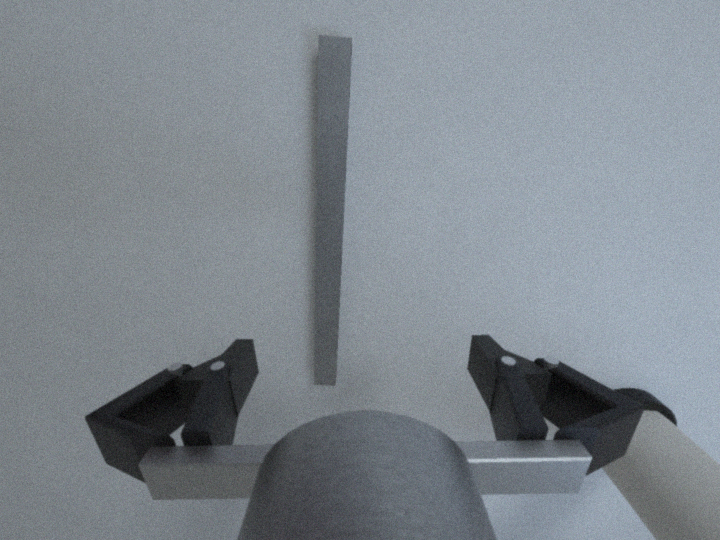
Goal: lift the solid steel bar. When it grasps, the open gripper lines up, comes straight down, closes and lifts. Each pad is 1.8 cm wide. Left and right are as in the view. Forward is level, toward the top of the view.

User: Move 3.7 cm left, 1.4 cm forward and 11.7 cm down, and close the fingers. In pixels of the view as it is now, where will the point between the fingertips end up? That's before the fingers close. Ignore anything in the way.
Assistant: (313, 244)

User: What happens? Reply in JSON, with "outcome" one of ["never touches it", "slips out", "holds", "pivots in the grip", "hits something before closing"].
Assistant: {"outcome": "holds"}

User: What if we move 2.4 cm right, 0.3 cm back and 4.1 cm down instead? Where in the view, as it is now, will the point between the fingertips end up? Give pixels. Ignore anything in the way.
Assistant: (404, 312)

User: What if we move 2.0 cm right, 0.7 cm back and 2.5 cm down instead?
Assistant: (399, 336)

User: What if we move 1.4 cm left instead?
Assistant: (330, 354)

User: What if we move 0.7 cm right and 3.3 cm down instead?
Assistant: (374, 315)

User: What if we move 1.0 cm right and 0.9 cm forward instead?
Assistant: (387, 337)

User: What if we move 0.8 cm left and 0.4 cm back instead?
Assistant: (343, 361)

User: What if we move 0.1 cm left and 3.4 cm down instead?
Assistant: (360, 314)

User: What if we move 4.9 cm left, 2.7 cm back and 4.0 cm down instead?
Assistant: (279, 349)
